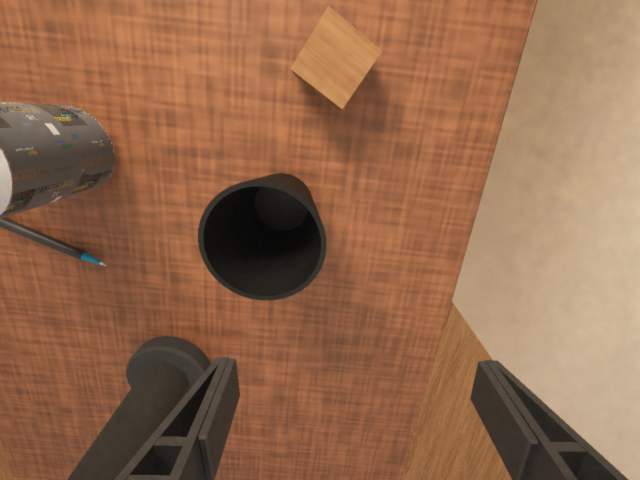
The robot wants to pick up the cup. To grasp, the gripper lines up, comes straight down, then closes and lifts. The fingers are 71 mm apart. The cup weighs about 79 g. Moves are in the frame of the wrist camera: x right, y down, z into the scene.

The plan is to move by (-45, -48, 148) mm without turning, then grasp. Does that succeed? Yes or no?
No

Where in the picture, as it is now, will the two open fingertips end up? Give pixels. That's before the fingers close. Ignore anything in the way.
(228, 231) and (322, 231)
